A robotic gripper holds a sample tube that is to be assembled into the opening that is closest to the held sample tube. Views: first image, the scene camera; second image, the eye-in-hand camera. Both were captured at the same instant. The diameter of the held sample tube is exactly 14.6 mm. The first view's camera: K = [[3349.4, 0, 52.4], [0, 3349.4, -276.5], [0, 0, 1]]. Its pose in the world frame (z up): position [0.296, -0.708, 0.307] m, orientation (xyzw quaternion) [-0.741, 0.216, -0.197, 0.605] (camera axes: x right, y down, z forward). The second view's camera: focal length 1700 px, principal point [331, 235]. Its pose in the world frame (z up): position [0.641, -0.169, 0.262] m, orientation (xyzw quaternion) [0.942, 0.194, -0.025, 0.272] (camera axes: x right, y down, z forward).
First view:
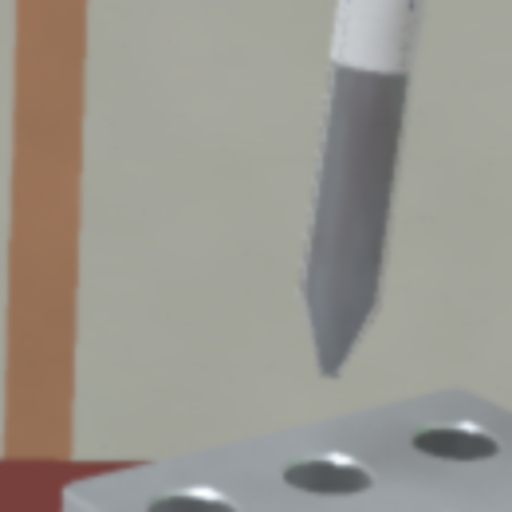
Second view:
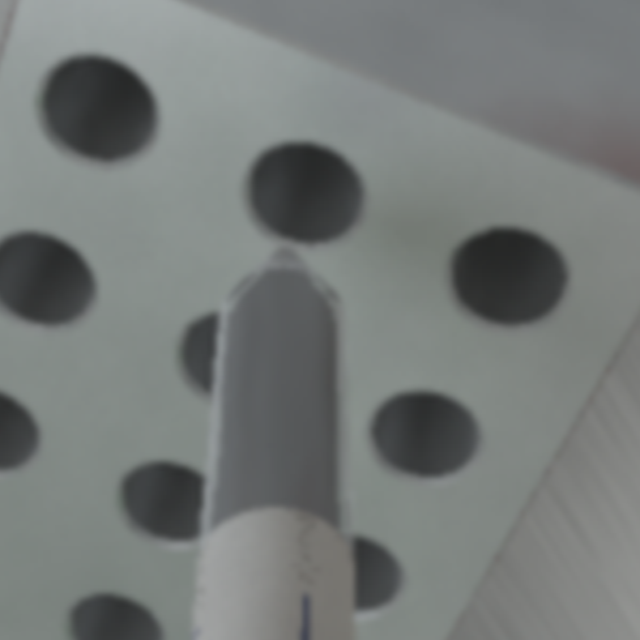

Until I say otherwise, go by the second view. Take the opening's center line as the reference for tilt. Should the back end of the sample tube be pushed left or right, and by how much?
Left, 9°
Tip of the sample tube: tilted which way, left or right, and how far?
9° to the left
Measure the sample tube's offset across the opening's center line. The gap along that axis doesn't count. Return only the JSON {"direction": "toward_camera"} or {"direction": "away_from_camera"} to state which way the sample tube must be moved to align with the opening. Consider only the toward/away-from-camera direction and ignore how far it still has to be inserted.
{"direction": "away_from_camera"}
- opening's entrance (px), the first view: [328, 474]
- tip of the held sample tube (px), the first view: [328, 374]
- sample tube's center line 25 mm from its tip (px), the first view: [348, 233]
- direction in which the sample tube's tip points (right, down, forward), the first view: [-0.13, 0.99, 0.07]
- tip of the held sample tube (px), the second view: [284, 260]
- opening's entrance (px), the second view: [304, 197]
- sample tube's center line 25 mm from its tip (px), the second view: [281, 381]
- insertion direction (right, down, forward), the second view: [0.15, -0.50, 0.85]
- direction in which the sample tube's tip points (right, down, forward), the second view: [-0.01, -0.52, 0.85]
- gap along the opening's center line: 18.0 mm
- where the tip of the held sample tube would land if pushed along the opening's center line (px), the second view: [308, 190]
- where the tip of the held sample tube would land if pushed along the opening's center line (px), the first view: [324, 471]
